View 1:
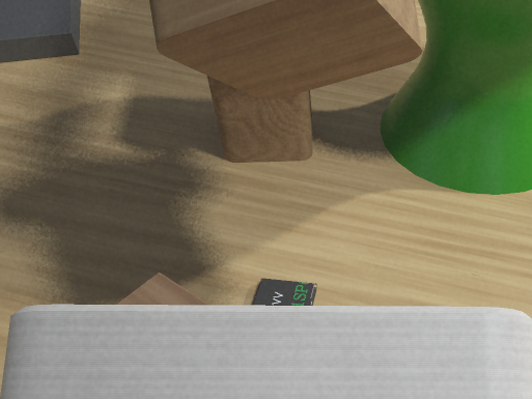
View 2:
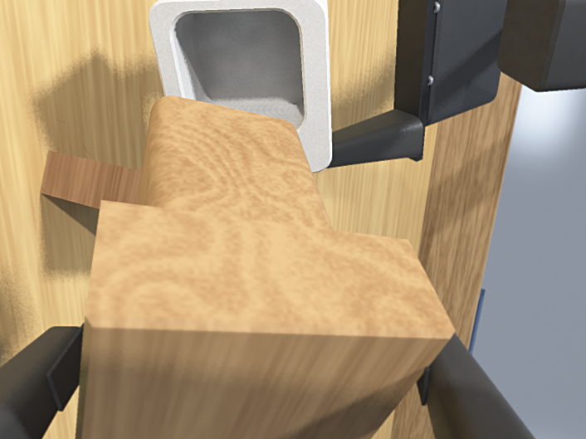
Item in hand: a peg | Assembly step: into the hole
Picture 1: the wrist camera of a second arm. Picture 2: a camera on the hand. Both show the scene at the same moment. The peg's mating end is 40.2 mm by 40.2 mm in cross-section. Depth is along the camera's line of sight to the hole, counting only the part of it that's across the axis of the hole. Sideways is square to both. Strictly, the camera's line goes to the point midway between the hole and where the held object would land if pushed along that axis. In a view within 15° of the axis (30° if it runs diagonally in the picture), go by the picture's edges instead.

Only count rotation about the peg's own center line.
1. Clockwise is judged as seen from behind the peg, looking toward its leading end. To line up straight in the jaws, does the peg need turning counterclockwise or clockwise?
Counterclockwise

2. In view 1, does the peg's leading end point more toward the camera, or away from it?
Toward

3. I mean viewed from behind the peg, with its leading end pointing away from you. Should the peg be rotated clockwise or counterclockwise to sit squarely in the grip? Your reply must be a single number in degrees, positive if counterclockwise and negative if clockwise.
21
